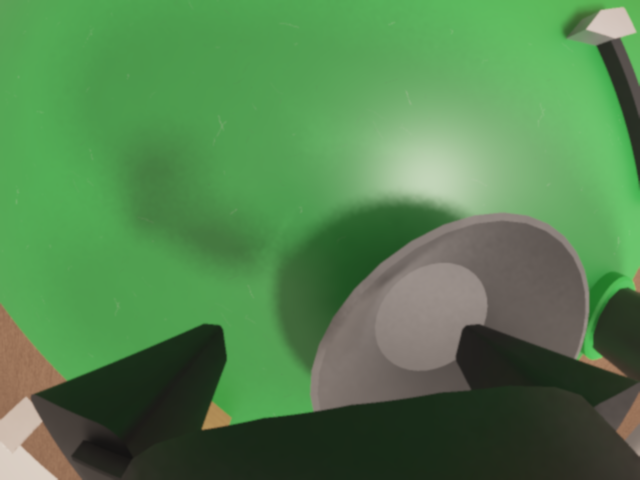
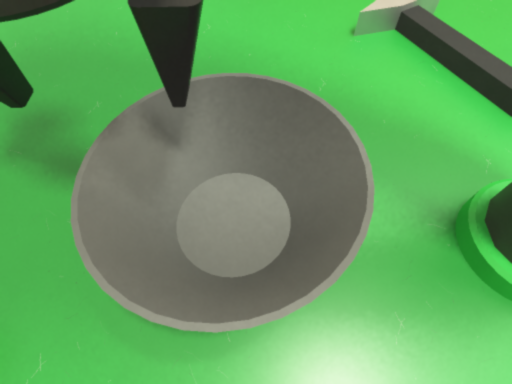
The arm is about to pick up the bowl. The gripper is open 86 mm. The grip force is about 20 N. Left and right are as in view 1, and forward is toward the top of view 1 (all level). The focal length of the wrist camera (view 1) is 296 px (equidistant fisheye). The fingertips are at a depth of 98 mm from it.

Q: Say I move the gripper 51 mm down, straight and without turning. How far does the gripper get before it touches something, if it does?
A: All the way
